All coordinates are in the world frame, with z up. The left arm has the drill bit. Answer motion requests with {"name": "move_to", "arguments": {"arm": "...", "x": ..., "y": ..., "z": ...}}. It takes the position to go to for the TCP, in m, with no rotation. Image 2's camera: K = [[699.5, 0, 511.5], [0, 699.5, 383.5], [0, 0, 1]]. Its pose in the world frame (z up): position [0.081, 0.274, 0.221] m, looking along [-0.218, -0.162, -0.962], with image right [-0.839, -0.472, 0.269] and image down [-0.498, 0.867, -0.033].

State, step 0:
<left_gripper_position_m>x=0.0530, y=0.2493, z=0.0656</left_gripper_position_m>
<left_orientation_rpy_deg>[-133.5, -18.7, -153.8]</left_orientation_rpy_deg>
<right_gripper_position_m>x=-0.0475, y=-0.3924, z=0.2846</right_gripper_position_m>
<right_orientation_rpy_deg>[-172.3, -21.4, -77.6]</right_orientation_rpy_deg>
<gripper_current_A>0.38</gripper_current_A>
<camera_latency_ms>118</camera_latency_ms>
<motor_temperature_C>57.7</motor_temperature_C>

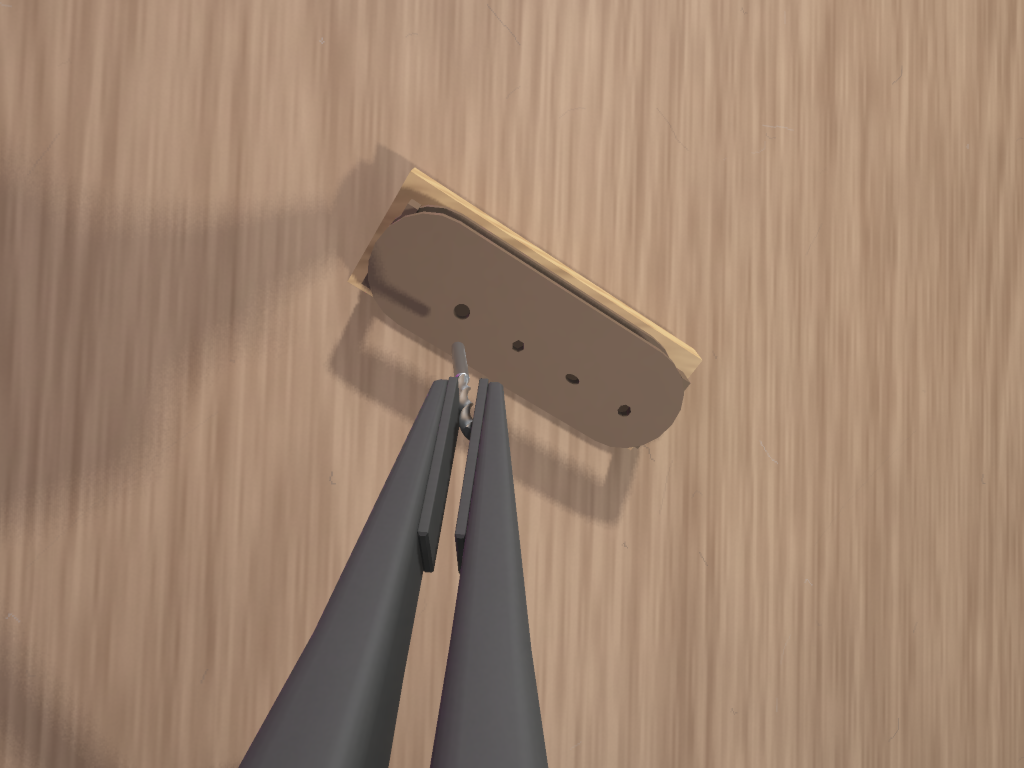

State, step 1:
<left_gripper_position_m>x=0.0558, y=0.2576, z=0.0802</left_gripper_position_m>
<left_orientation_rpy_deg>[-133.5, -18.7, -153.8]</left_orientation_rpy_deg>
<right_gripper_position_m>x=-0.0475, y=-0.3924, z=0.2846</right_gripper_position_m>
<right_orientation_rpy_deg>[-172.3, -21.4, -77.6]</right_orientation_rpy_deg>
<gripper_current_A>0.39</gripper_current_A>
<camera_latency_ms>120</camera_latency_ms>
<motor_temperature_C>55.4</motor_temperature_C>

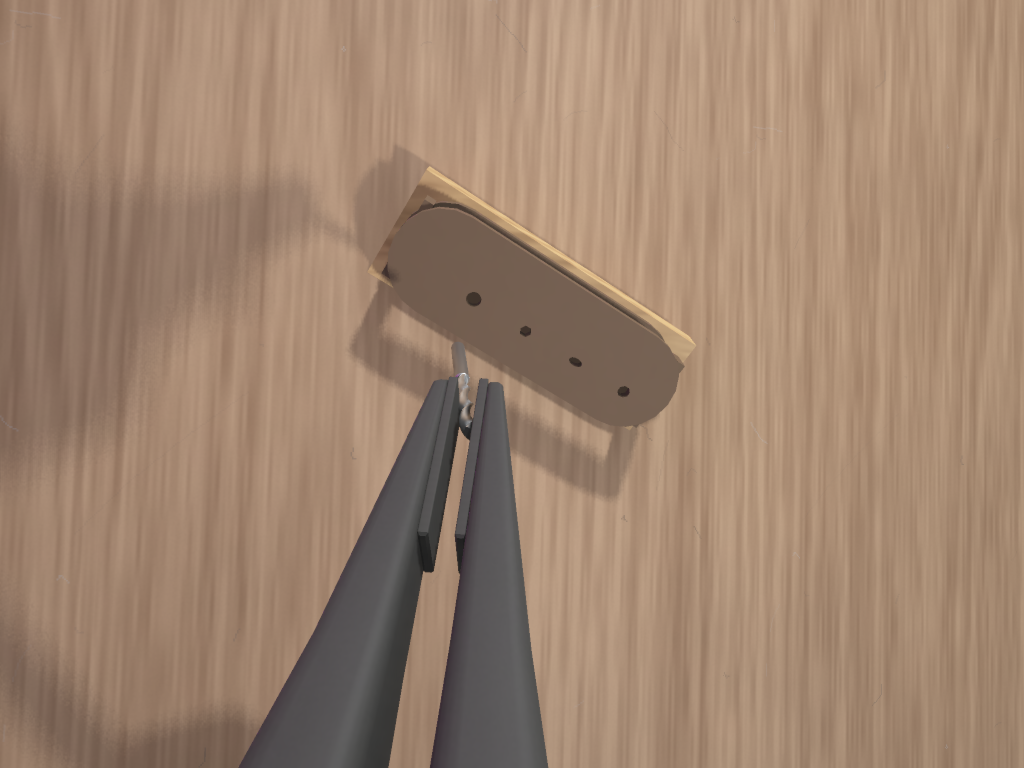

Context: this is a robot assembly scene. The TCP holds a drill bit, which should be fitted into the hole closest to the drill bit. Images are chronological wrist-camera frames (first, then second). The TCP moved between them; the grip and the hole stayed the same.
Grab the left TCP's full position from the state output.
x=0.0558, y=0.2576, z=0.0802

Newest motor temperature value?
55.4 C

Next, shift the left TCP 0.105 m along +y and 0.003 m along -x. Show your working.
Now at x=0.0558, y=0.2576, z=0.0802
Move by x=-0.0030, y=0.1050, z=0.0000
x: 0.0558 - 0.0030 = 0.0528
y: 0.2576 + 0.1050 = 0.3626
z: 0.0802 + 0.0000 = 0.0802
Answer: {"name": "move_to", "arguments": {"arm": "left", "x": 0.0528, "y": 0.3626, "z": 0.0802}}
